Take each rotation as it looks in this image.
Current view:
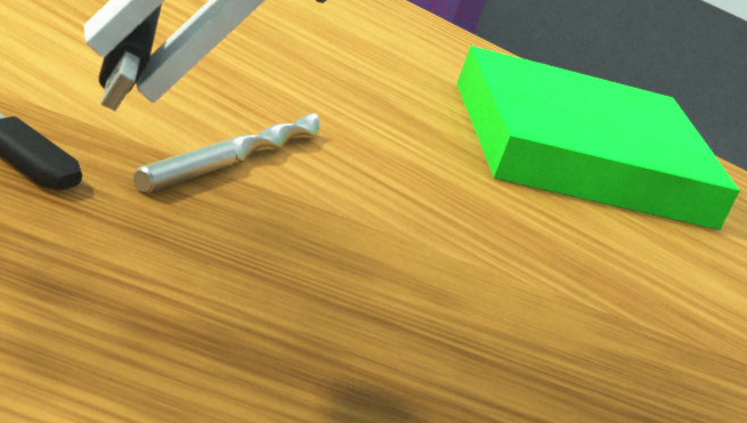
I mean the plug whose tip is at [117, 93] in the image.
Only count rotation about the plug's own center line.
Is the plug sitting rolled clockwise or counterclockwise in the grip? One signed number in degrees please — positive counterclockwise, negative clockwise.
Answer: 17.6

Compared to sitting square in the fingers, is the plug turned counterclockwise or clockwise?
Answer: Counterclockwise
